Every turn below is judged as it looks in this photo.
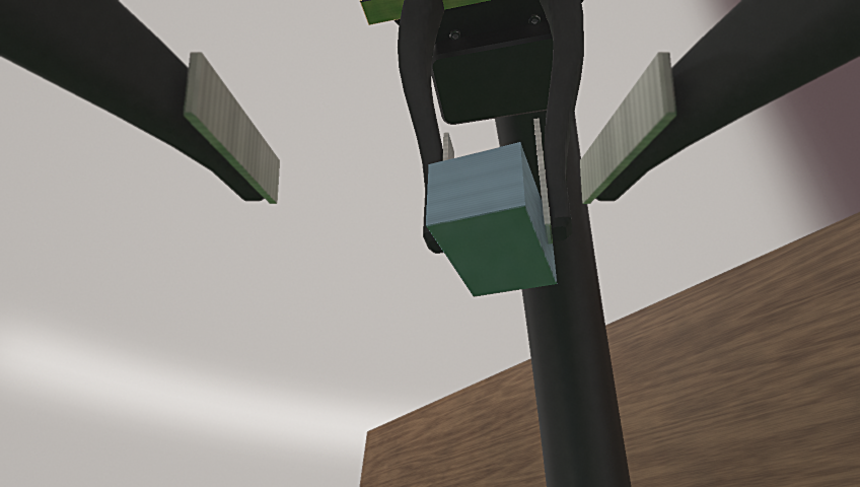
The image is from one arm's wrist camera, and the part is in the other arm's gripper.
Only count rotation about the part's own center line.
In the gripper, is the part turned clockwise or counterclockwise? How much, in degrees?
7.8 deg counterclockwise
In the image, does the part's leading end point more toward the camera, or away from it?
Toward
